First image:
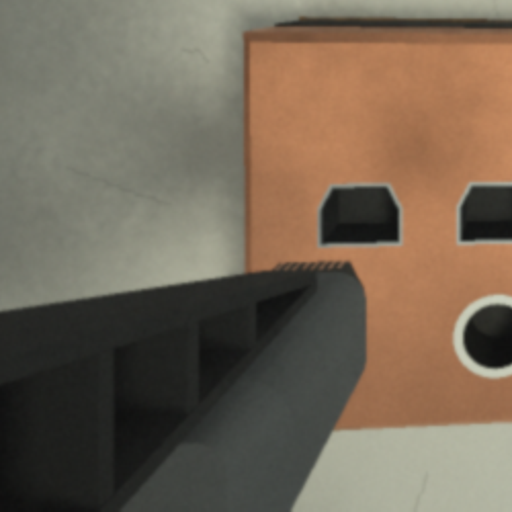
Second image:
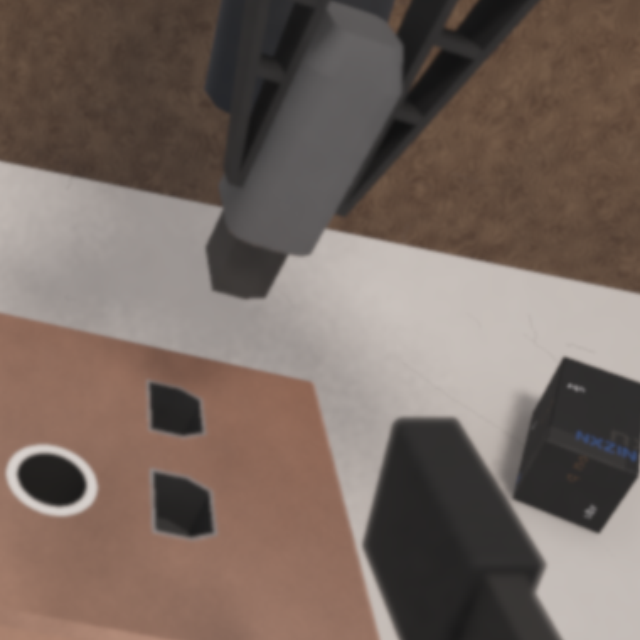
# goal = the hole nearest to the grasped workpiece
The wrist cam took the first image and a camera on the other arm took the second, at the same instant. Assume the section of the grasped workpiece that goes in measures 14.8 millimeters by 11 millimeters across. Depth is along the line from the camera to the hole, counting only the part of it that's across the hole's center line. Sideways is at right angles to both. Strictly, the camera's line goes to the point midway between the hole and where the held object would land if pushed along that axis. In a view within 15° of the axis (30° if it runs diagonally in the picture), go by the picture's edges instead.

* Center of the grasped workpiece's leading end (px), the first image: (315, 296)
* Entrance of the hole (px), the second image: (175, 410)
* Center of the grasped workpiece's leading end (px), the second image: (234, 276)
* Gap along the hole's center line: 38.0 mm
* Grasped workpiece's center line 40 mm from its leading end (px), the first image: (192, 444)
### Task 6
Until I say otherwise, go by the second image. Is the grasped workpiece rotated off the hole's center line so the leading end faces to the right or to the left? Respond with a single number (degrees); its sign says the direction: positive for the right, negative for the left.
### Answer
-3
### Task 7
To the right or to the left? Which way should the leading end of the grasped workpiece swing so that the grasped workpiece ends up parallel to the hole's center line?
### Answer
Right
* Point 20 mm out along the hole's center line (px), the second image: (206, 340)
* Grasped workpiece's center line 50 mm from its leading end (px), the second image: (361, 25)
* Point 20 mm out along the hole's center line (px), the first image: (331, 250)
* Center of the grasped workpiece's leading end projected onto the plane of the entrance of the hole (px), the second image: (172, 417)
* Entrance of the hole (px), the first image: (360, 215)
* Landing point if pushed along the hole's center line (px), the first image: (372, 218)
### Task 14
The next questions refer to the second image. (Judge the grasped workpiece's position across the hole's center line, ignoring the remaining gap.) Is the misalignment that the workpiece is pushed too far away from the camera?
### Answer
No
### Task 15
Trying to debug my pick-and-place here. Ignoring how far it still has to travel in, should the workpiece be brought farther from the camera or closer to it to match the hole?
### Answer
Farther
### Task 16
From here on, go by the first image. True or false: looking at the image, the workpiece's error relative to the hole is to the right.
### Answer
True
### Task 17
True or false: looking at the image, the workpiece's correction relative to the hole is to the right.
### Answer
False
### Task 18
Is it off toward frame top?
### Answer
No
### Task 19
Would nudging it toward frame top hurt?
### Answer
No
